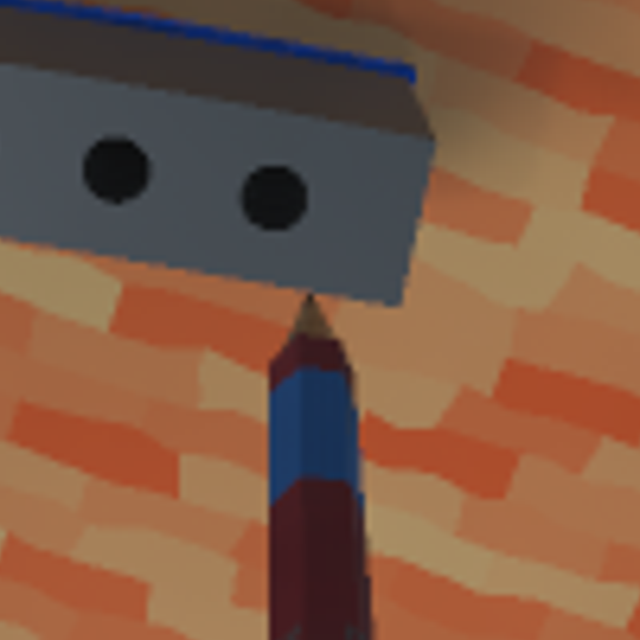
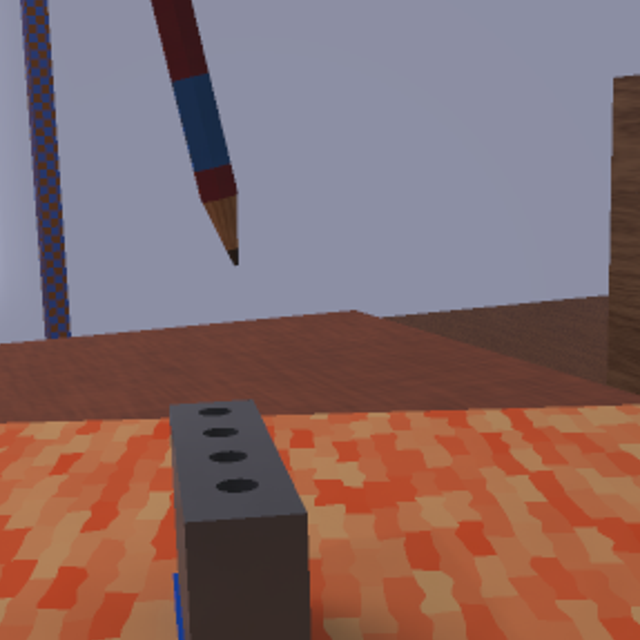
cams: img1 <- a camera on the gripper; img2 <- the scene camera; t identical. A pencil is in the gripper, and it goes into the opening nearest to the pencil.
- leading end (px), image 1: (310, 298)
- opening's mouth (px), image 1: (274, 198)
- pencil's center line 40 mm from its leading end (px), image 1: (319, 553)
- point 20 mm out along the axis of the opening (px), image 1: (274, 241)
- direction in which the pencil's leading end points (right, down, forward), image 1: [-0.02, -0.53, 0.85]
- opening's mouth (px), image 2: (237, 485)
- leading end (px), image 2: (236, 265)
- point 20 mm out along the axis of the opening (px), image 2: (233, 386)
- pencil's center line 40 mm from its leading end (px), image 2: (182, 48)
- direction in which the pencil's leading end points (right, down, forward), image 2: [0.23, 0.95, 0.22]
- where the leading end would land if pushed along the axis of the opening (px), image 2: (245, 490)
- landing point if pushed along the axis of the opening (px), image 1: (302, 193)
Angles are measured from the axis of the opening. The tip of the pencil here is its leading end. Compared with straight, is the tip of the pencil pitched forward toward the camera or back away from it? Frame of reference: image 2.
The tip is pitched back away from the camera.
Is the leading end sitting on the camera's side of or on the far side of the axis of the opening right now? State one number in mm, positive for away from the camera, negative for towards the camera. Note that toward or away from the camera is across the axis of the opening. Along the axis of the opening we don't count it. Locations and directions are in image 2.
-3.2
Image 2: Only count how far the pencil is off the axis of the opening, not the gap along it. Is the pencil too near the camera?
Yes
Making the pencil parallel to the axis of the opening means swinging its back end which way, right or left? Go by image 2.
right
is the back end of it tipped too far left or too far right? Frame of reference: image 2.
left
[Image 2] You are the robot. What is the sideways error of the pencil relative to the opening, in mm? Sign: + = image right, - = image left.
+1.6 mm
